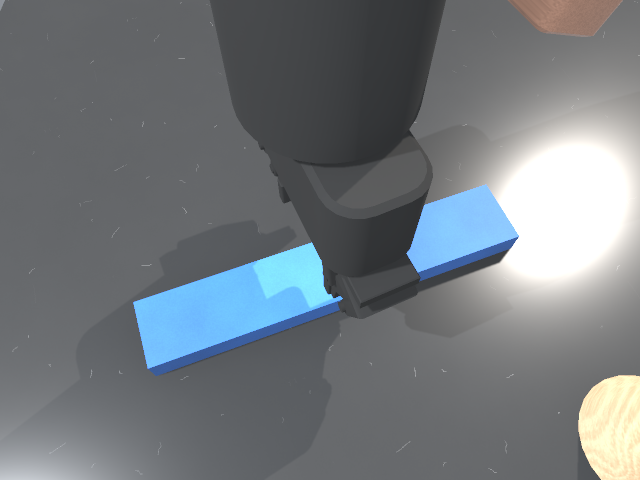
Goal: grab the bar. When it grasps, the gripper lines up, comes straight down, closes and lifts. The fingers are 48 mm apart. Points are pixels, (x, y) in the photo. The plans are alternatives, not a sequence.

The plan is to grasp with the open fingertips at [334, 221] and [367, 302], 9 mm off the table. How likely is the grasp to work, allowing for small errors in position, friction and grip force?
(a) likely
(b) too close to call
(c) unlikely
a

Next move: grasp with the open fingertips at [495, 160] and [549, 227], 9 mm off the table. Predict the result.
The fingers miss it, and close on air.

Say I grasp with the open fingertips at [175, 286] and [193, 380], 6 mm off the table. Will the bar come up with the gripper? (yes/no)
yes

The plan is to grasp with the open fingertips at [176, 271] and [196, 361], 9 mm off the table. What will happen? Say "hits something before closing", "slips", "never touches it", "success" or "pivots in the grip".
success

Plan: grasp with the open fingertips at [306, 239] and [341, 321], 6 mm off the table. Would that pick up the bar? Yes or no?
Yes

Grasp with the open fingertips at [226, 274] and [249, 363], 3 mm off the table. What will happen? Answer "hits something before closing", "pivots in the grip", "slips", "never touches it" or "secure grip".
secure grip

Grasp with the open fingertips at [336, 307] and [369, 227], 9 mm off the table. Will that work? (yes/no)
no

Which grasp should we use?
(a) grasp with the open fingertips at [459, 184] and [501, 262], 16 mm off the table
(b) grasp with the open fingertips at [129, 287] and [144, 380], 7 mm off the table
(b)
